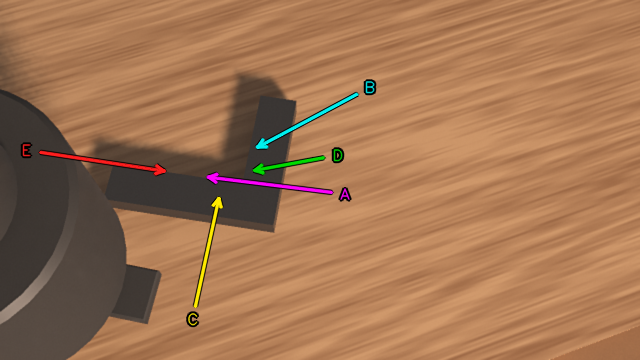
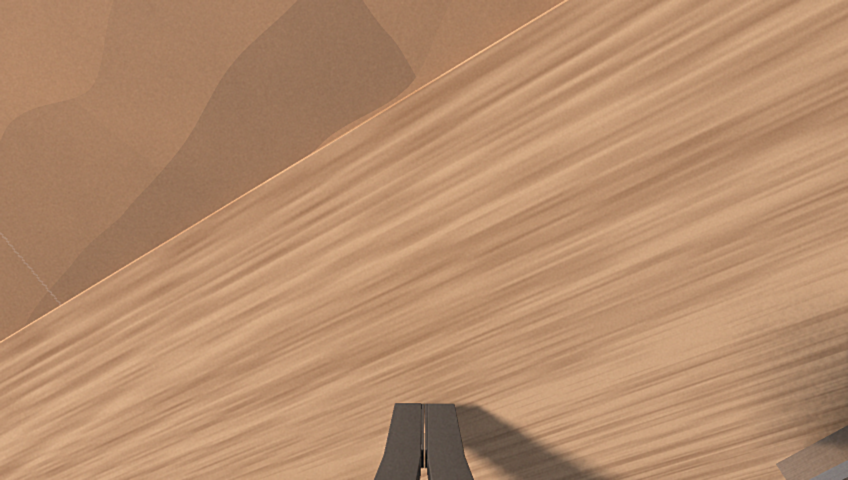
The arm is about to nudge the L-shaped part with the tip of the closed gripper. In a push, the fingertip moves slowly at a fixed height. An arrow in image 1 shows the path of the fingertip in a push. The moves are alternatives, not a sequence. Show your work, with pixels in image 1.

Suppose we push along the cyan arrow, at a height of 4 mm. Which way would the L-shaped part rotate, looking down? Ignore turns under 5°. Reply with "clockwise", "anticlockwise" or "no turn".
Center of mass: [222, 178]
Path: [356, 94] to [257, 147]
Looking along the push, its line passes 6 mm right of the center of mass.
Pushing on the right turns it counterclockwise.
Answer: anticlockwise

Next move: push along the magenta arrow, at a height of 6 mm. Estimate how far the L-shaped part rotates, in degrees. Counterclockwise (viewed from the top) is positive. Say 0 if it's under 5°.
Center of mass: [222, 178]
Path: [331, 192] to [208, 177]
The line of the push goes through the center of mass.
That leaves almost no lever to turn it.
Answer: 0
